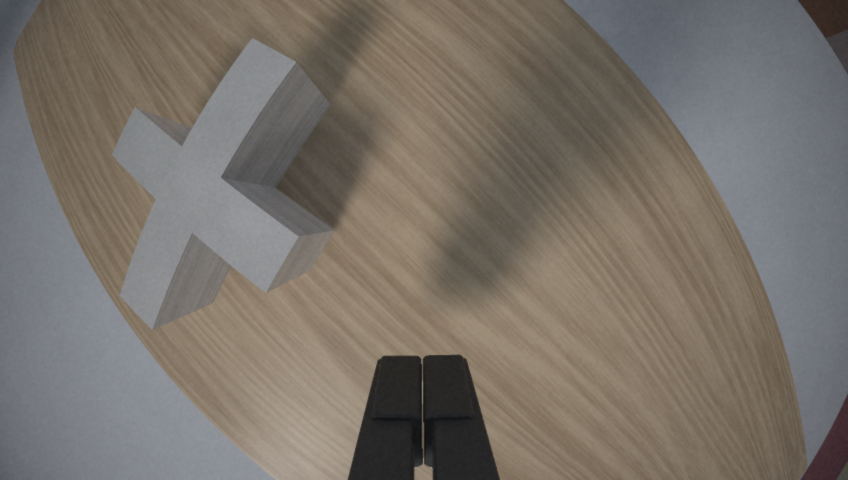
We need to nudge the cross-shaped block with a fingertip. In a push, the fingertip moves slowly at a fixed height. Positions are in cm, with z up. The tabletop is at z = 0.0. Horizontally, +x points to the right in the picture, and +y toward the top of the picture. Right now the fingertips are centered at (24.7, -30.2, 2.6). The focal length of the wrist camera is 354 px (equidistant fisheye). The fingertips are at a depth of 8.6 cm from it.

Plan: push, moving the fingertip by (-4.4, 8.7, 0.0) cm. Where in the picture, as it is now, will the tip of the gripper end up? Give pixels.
(259, 53)

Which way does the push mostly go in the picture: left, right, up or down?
up

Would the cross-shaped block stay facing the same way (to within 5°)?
No

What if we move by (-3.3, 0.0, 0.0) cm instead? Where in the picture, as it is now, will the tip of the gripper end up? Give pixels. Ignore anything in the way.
(299, 376)

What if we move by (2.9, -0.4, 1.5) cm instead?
(549, 420)

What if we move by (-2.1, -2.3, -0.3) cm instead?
(349, 444)
